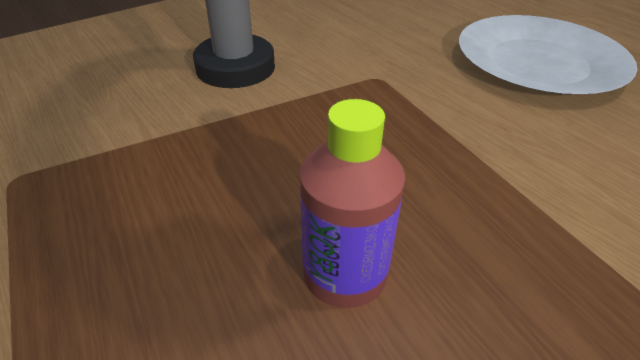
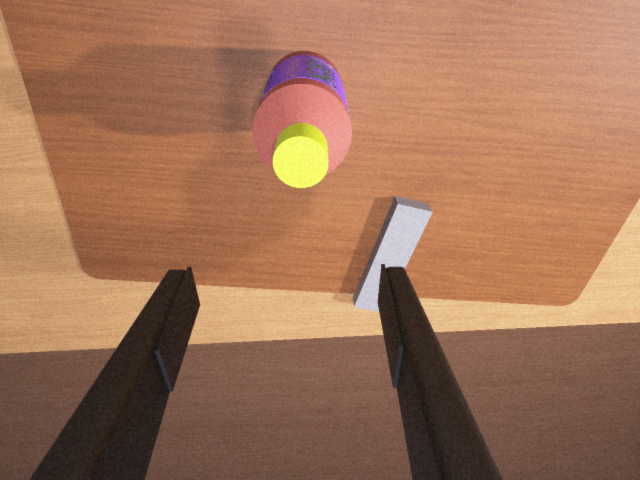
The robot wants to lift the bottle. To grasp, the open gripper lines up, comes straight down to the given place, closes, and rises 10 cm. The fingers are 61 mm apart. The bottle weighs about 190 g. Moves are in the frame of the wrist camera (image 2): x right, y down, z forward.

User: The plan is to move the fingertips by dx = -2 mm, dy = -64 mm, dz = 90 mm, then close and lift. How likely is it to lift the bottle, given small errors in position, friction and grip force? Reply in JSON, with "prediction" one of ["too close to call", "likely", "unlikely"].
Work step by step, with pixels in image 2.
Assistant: Open fingertips: (242, 152) and (352, 151)
Their height above the table: 108 mm
Way in: clear.
The fingers overlap it by 21 mm from their tips.
Width at the pads: 28 mm
Once gripped, the pads press on it head-on.
Weight: about 190 g
Center of mass: (303, 114), 3 mm horizontally from the middle of where it's gripped
The pads can hold that.
Answer: {"prediction": "likely"}

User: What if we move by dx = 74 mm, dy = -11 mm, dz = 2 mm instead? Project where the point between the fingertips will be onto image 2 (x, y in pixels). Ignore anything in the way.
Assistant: (506, 251)

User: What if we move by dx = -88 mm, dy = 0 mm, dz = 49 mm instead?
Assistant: (101, 272)
